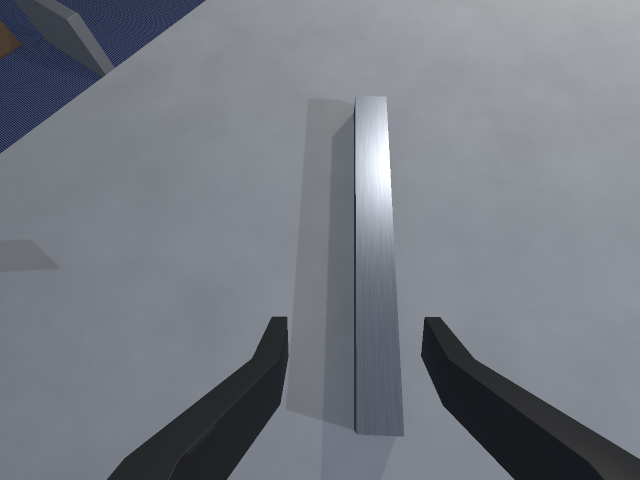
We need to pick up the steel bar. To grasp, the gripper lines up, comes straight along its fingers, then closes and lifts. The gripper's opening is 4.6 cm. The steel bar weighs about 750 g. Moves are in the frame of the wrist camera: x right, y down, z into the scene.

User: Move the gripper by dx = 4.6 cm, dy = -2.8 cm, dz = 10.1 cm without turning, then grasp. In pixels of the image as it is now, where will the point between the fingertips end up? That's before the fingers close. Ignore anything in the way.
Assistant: (409, 247)

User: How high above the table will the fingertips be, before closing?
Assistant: 1.2 cm

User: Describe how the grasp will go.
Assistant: A finger hits the steel bar on the way in.
